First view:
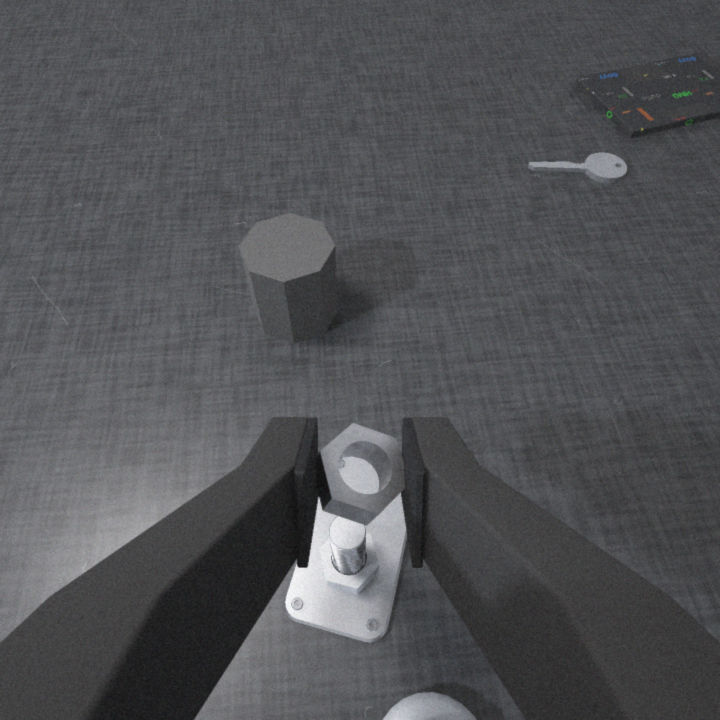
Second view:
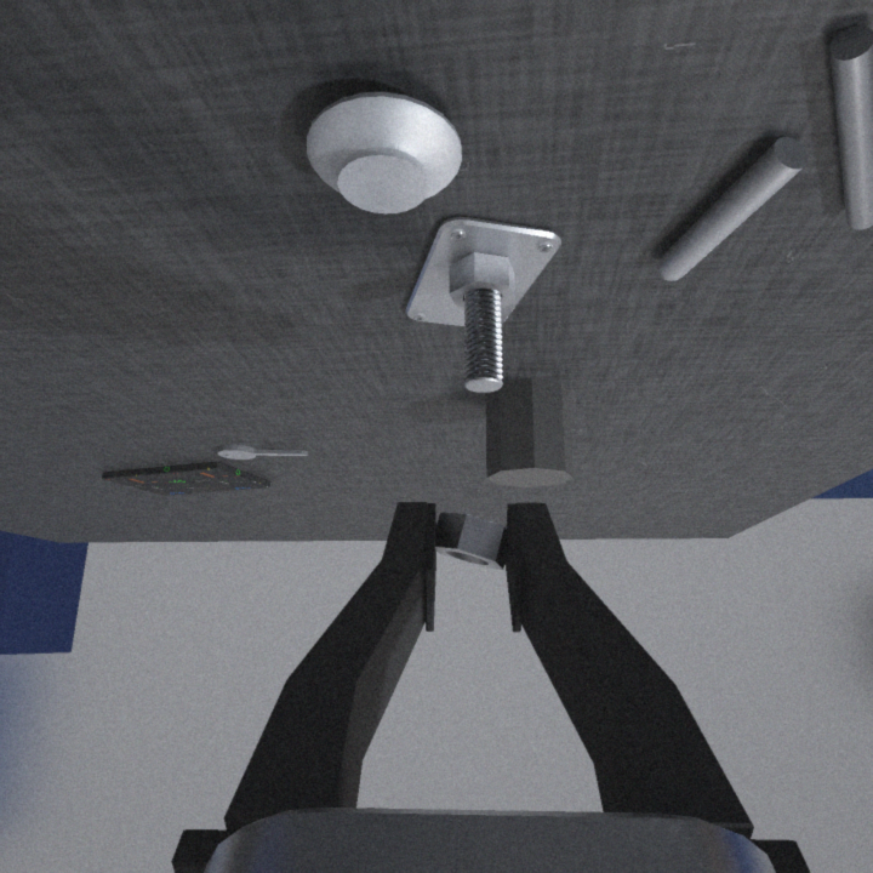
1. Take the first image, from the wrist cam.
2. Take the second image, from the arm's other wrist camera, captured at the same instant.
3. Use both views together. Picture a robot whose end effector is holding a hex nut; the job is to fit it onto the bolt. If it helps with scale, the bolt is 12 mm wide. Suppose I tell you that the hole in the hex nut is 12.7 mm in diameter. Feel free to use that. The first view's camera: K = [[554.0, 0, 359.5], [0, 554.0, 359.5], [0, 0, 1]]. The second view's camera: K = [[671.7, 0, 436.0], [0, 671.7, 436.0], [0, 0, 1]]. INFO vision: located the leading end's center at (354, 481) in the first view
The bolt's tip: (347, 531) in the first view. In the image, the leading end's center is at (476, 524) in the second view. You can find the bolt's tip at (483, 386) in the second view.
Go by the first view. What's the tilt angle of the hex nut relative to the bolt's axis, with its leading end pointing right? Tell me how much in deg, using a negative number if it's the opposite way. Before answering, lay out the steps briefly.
Leading end at (354, 481)
10 mm back along its center line: (365, 467)
If it were straight, that would be at (353, 464)
The difference has a component of 11.4 px right
At about 4.36 px/mm, that's 11.4 / 4.36 = 2.6 mm
Its tail end leans asin(2.6 / 10) = 15° that way, so its leading end points left
Answer: -15

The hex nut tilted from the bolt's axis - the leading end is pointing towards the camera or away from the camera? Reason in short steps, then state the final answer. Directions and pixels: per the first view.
Leading end at (354, 481)
10 mm back along its center line: (365, 467)
If it were straight, that would be at (353, 464)
The difference has a component of 2.2 px towards the camera
At about 4.08 px/mm, that's 2.2 / 4.08 = 0.5 mm
Its tail end leans asin(0.5 / 10) = 3° that way, so its leading end points away from the camera
Answer: away

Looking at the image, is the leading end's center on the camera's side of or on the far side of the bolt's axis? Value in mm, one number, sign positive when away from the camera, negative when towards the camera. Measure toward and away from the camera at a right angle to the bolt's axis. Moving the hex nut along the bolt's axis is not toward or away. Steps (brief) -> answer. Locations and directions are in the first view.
The first view: leading end at (354, 481), bolt at (347, 531)
The second view: leading end at (476, 524), bolt at (483, 386)
Let g be the gap along the axis, d the offset away from the first view's camera, and s the offset to the right in the first view
s ≈ 2.5 mm
In the first view it looks 11.5 mm out along the axis: 0.29 g + 0.96 d - 0.02 s = 11.5
In the second view it looks 39.5 mm out along the axis: 0.93 g + 0.36 d = 39.5
Solving: g = 42.8 mm, d = -0.9 mm
Answer: -0.9

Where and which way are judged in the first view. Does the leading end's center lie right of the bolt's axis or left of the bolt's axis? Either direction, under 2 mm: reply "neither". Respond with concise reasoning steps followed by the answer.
Leading end at (354, 481), bolt at (347, 531)
Gap along the axis ≈ 42.6 mm
Pushed straight on, it lands at (355, 533)
Its miss has a component of 8.0 px right
Scale that way ≈ 3.24 px/mm
Offset = 8.0 / 3.24 = 2.5 mm
Answer: right
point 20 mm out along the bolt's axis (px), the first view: (346, 509)
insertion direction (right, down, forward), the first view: [0.00, 0.56, 0.83]
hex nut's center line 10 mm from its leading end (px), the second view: (467, 557)
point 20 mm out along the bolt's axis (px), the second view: (484, 449)
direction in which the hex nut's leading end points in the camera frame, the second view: [0.28, -0.91, 0.31]
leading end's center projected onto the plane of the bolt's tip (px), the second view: (475, 385)
